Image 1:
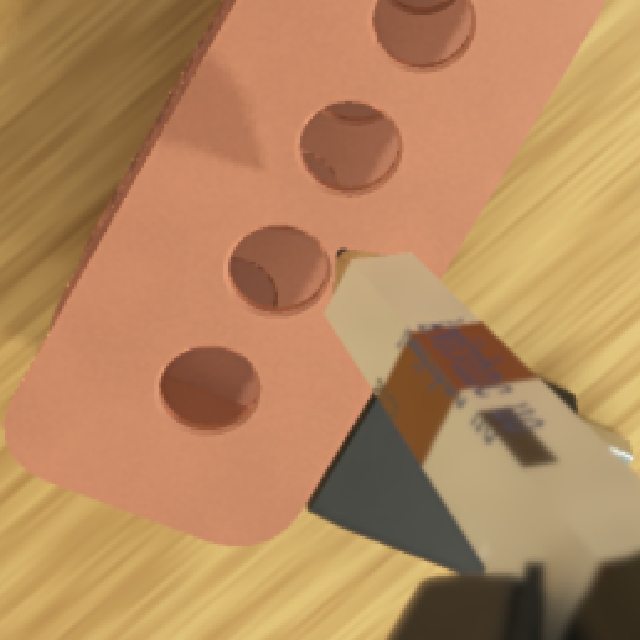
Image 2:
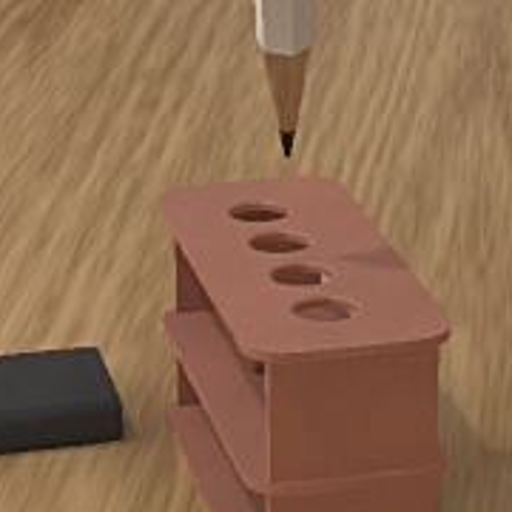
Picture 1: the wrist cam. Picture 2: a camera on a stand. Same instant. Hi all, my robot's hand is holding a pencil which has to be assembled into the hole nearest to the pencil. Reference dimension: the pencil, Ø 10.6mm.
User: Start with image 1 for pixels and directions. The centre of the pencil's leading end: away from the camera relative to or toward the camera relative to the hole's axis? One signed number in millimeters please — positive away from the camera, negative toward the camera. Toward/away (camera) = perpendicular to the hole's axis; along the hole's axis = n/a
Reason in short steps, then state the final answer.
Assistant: Image 1: leading end at (341, 253), hole at (349, 148)
Image 2: leading end at (287, 155), hole at (302, 273)
Let g be the gap along the axis, d the offset away from image 1's camera, and s the offset to the right in image 1
s ≈ 0.4 mm
In image 1 it looks 11.0 mm out along the axis: 0.36 g + 0.93 d = 11.0
In image 2 it looks 20.7 mm out along the axis: 0.94 g + 0.28 d - 0.21 s = 20.7
Solving: g = 21.0 mm, d = 3.7 mm
So: 3.7

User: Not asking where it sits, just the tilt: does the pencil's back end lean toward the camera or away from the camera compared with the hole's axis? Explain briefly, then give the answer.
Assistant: Leading end at (341, 253)
50 mm back along its center line: (449, 386)
If it were straight, that would be at (313, 535)
The difference has a component of 138.1 px toward the camera
At about 11.89 px/mm, that's 138.1 / 11.89 = 11.6 mm
Its back end leans asin(11.6 / 50) = 13° that way, so its leading end points away from the camera
So: Toward

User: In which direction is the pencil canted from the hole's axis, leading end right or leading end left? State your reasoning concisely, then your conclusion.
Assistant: Leading end at (341, 253)
50 mm back along its center line: (449, 386)
If it were straight, that would be at (313, 535)
The difference has a component of 119.7 px right
At about 13.71 px/mm, that's 119.7 / 13.71 = 8.7 mm
Its back end leans asin(8.7 / 50) = 10° that way, so its leading end points left
So: Left
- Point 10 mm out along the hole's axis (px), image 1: (345, 180)
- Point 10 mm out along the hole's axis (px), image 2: (302, 220)
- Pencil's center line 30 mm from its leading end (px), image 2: (285, 7)
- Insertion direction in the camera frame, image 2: [0.04, 0.87, 0.49]
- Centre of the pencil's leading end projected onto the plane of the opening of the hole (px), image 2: (288, 268)
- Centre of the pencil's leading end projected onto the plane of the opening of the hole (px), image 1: (349, 178)

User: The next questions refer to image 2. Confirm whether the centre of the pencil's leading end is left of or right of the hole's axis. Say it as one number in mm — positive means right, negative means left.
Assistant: -2.5

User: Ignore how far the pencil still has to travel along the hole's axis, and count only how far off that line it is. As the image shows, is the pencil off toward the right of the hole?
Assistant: No
